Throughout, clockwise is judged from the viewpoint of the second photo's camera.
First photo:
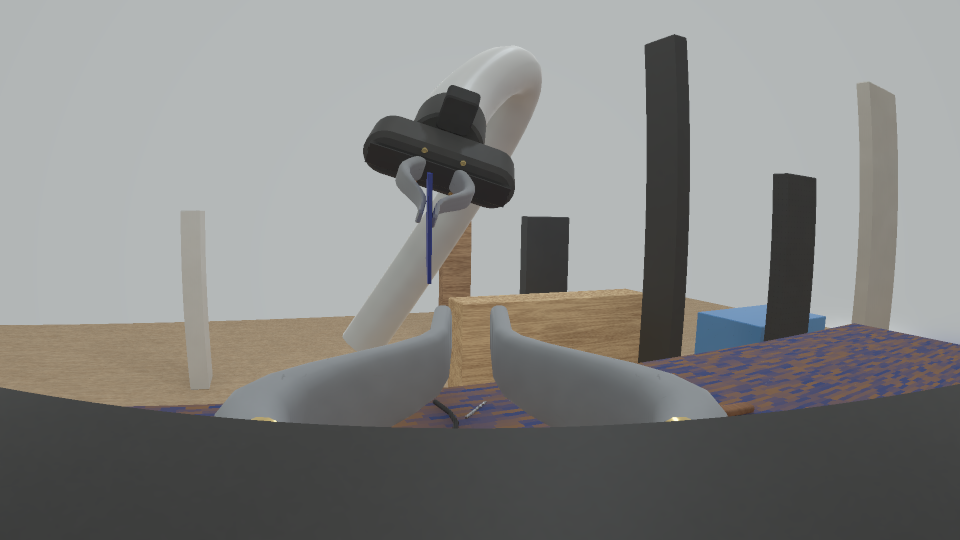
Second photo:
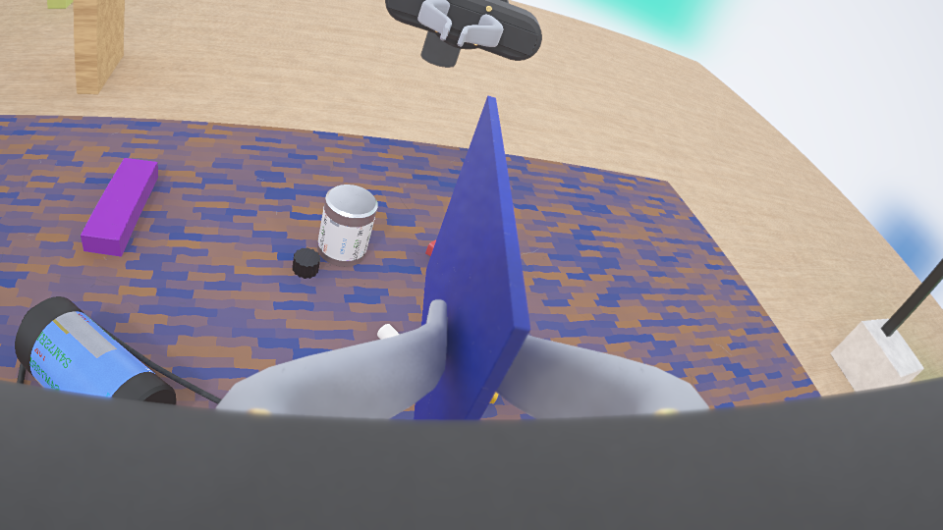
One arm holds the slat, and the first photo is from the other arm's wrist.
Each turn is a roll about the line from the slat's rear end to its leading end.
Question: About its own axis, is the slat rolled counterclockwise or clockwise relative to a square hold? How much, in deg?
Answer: clockwise, 18°
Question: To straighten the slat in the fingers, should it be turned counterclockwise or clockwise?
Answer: counterclockwise
